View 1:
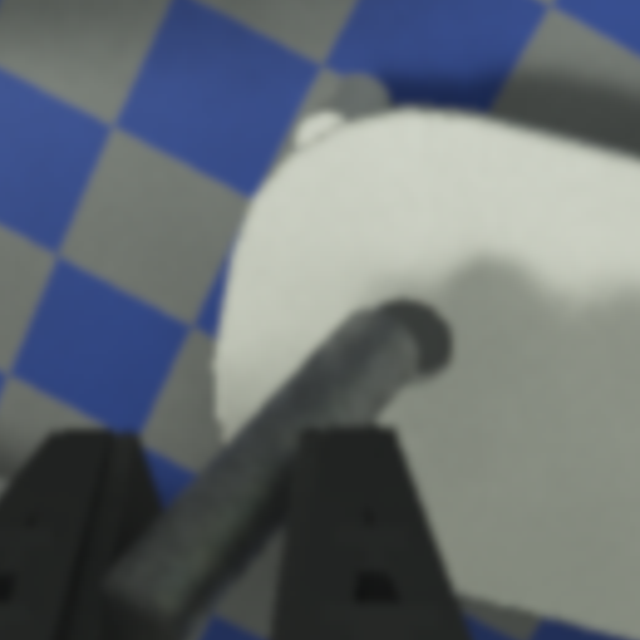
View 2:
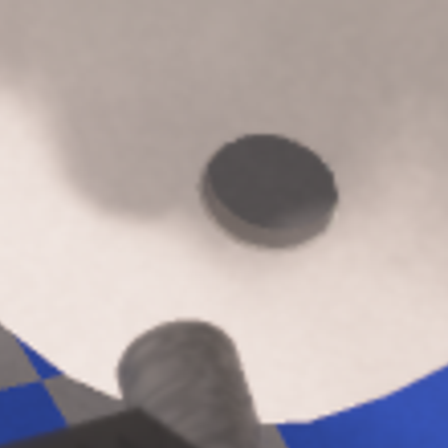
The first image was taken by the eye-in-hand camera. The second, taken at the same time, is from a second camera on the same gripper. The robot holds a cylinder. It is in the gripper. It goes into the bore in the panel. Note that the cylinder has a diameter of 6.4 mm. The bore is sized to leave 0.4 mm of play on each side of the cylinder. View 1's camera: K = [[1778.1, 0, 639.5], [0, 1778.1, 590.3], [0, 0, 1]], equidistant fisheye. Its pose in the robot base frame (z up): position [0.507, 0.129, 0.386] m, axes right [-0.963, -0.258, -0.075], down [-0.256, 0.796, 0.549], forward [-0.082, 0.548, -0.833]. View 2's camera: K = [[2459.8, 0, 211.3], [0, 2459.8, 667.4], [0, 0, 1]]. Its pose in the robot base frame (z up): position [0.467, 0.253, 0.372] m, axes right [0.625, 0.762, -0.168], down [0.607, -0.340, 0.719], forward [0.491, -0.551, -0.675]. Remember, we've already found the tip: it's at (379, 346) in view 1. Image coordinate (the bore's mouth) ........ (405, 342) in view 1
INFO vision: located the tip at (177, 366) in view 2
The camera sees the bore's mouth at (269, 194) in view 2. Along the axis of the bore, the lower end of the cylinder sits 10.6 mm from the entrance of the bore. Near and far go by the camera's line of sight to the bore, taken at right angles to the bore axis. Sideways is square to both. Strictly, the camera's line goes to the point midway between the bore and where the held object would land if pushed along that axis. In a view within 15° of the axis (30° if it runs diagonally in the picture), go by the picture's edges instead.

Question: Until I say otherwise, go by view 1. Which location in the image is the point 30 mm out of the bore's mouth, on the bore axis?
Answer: (315, 550)
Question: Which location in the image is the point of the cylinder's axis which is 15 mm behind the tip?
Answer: (264, 474)
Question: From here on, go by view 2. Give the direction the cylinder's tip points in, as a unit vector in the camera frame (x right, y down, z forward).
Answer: [-0.20, -0.75, 0.63]
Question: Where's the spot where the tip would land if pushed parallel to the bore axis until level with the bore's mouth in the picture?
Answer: (211, 243)
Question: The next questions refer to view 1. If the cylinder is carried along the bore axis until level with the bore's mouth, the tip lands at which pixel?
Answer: (407, 286)
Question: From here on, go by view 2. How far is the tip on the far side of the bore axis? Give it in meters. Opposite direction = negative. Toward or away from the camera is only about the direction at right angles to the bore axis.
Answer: 0.0041
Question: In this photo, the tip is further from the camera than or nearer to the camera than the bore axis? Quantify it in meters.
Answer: 0.0041 m further
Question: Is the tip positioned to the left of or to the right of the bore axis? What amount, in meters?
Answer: 0.0023 m left
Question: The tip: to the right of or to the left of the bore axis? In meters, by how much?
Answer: 0.0023 m left
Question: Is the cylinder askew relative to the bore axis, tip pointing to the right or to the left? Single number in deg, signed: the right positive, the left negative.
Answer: -22
